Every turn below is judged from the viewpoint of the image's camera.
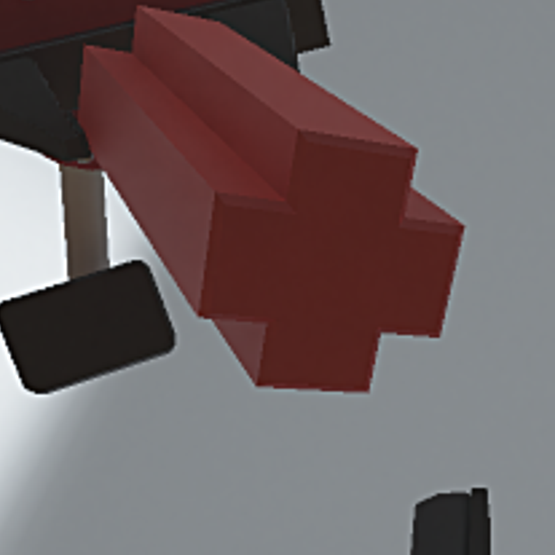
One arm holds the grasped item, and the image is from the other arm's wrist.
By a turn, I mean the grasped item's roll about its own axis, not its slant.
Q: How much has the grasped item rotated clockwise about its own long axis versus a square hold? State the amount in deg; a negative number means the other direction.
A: 23

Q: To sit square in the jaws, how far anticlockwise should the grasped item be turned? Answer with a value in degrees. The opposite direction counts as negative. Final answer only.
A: 23
